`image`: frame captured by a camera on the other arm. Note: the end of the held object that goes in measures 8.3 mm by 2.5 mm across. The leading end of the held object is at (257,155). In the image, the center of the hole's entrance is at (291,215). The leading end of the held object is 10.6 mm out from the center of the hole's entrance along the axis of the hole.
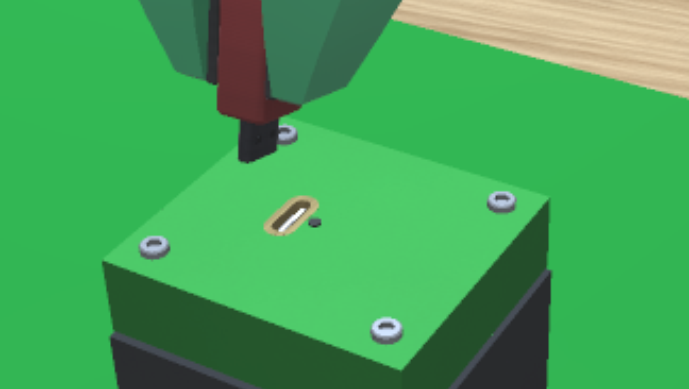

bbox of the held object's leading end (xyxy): [237, 148, 277, 163]
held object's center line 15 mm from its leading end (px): (262,58)
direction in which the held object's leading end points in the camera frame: [-0.08, 0.93, 0.35]
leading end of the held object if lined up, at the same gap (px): (286,157)
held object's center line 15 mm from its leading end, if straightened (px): (249,68)
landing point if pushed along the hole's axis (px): (263,214)

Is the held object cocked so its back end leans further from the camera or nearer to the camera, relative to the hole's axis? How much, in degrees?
further, 14 degrees

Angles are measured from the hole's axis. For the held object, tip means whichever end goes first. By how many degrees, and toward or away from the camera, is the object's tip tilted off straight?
14 degrees, toward the camera.

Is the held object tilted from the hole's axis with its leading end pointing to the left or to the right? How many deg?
left, 7 degrees

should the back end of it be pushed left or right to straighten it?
left

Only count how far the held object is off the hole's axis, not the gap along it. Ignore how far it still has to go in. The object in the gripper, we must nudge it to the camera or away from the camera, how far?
To the camera, 1.0 mm.

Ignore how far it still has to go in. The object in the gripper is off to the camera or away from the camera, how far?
Away from the camera, 1.0 mm.

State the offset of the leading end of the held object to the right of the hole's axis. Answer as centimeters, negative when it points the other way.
-0.42

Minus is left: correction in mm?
4.2 mm
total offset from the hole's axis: 0.44 cm
